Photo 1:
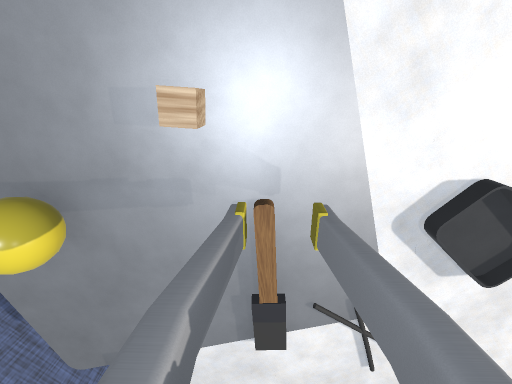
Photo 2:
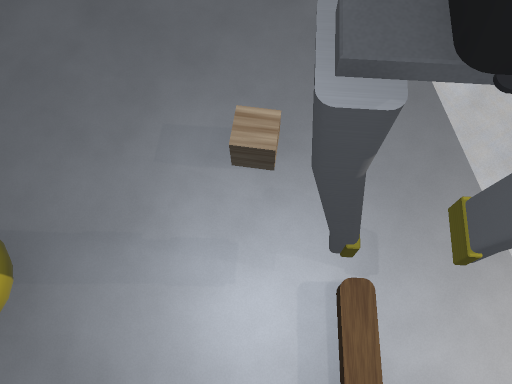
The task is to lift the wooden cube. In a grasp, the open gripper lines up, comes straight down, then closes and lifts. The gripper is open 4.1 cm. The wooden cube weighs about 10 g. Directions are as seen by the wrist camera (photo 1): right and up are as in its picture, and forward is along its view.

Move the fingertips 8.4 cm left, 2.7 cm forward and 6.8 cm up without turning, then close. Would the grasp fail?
Yes.
